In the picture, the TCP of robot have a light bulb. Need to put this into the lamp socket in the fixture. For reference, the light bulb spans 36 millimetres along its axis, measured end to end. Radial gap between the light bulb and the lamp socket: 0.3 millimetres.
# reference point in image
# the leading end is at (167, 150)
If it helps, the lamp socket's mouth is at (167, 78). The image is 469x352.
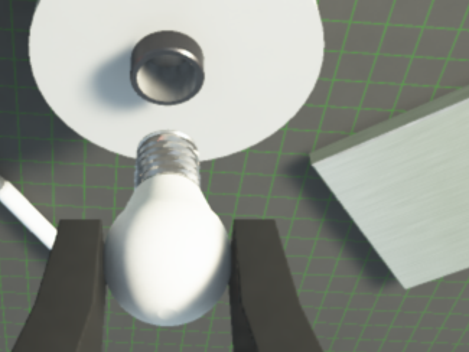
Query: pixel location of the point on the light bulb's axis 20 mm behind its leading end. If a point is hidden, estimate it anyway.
(167, 233)
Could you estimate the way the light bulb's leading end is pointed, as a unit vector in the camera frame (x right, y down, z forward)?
[0.00, -0.66, 0.75]
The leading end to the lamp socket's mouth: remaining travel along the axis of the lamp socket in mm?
21.3 mm
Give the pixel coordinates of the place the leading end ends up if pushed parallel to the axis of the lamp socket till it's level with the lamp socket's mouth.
(167, 79)
